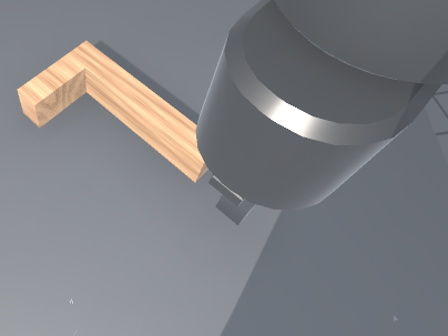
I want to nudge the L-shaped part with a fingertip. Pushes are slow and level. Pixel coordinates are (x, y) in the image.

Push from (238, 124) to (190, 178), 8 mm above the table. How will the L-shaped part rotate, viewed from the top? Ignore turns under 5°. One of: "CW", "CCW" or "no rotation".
CW
